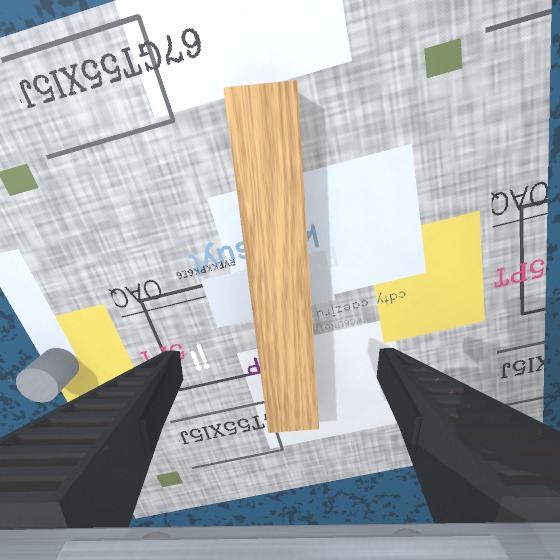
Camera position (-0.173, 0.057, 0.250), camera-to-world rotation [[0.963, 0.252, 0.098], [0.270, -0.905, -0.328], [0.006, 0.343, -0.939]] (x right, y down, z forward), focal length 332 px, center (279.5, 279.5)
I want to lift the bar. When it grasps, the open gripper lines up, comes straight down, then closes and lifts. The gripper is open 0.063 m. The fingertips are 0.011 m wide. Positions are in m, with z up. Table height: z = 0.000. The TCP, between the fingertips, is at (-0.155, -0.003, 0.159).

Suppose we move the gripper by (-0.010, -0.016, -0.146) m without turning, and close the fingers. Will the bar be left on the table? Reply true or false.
true

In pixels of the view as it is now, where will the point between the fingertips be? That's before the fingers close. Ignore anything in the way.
(259, 264)

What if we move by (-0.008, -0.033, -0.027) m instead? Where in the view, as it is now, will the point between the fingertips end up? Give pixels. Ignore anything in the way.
(241, 386)

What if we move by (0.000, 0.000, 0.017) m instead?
(280, 399)

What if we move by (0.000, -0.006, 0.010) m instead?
(274, 399)

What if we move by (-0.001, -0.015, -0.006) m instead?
(265, 388)
